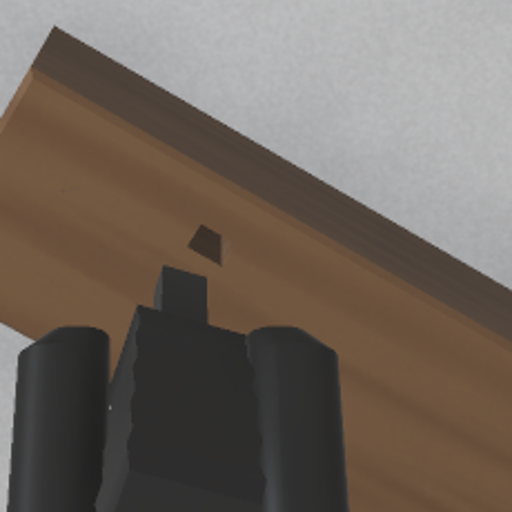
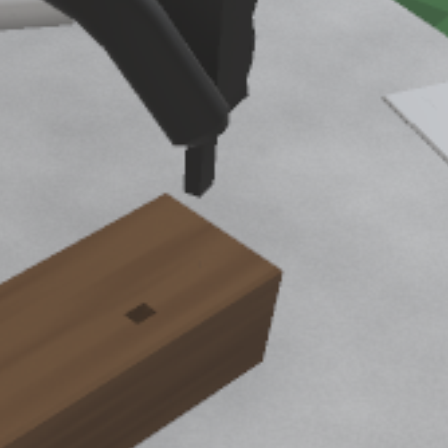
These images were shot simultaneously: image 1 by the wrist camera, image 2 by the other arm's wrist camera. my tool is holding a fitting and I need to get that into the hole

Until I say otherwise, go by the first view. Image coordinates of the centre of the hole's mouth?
(211, 245)

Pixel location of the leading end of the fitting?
(180, 283)

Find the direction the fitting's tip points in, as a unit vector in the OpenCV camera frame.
[0.01, -0.33, 0.94]

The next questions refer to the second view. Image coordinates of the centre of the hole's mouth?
(140, 313)

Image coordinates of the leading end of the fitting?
(198, 188)

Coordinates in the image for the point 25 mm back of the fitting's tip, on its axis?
(208, 32)

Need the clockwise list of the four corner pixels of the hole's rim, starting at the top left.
(123, 314), (143, 302), (157, 312), (137, 324)

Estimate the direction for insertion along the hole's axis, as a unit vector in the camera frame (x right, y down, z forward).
[-0.03, 0.69, 0.72]

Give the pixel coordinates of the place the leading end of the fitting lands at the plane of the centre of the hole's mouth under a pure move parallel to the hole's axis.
(179, 310)

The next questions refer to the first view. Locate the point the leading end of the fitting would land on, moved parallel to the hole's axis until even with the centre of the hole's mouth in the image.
(186, 195)

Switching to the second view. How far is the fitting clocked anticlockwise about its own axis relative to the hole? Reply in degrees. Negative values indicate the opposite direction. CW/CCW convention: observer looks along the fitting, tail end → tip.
13

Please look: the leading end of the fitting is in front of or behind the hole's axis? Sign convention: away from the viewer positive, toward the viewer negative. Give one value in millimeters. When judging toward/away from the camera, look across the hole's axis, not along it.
1.8

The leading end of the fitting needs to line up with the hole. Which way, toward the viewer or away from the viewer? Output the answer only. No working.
toward

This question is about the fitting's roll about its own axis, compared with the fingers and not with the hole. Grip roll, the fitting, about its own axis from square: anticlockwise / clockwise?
clockwise

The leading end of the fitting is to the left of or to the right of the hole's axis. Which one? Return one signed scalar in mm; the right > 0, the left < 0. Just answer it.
6.0

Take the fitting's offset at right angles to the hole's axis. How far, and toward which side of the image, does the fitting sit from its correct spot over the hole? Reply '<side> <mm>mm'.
right 6.0mm

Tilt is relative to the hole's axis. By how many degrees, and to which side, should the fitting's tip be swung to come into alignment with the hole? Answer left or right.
4 degrees, left

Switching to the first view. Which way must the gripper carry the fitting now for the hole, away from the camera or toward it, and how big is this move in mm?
Away from the camera, 5.5 mm.
